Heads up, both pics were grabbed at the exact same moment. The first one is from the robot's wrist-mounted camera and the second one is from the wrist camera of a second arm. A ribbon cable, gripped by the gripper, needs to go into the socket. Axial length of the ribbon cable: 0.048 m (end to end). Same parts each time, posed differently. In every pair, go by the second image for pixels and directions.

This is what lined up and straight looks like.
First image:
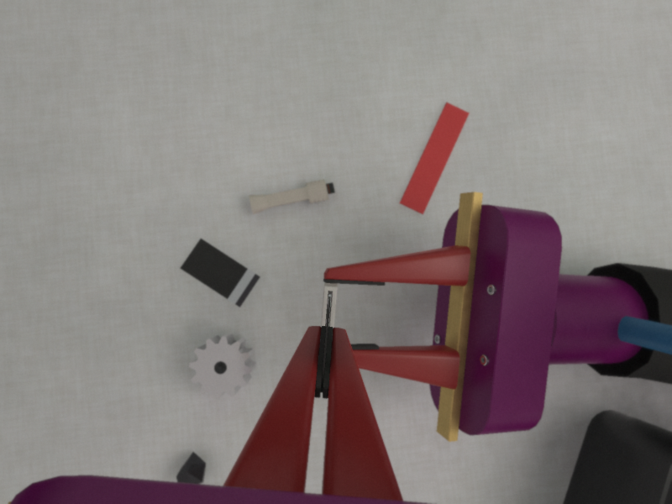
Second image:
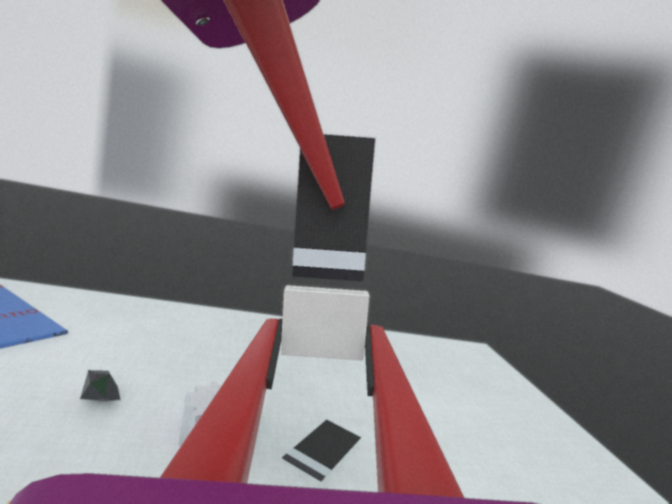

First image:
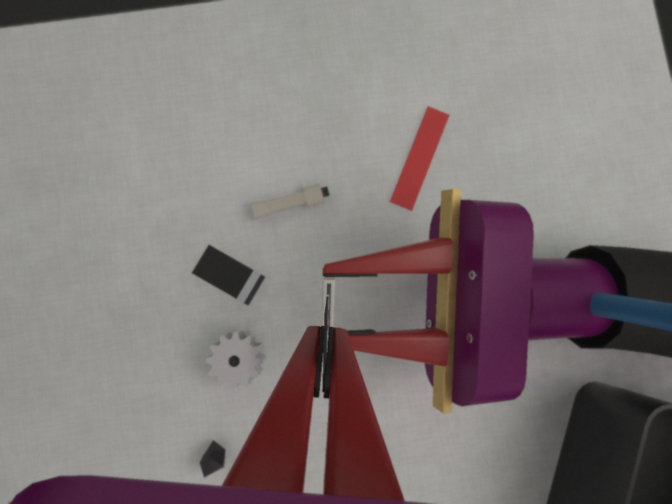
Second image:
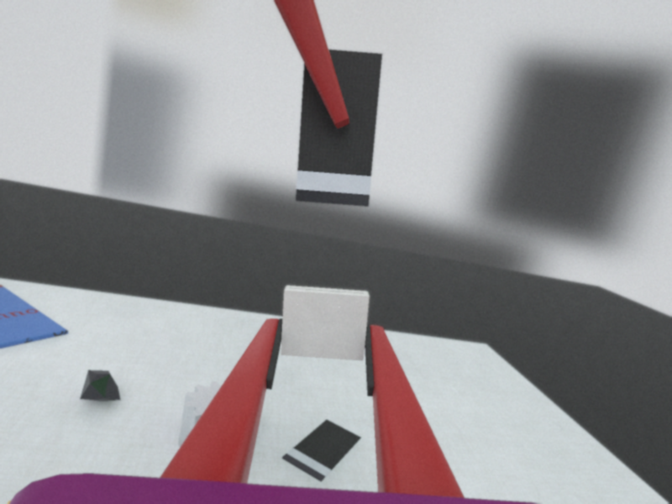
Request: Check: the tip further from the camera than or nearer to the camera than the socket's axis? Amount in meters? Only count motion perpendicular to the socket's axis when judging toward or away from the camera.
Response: 0.000 m
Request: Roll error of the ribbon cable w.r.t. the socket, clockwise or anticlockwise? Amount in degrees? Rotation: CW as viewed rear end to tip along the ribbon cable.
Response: 0°
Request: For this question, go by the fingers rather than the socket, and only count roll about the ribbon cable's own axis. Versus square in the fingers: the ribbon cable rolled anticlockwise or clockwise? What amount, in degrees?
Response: 3° anticlockwise
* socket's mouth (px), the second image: (326, 290)
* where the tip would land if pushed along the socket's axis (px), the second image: (325, 290)
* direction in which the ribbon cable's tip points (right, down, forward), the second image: [-0.08, 0.98, 0.18]
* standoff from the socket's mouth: 0.030 m
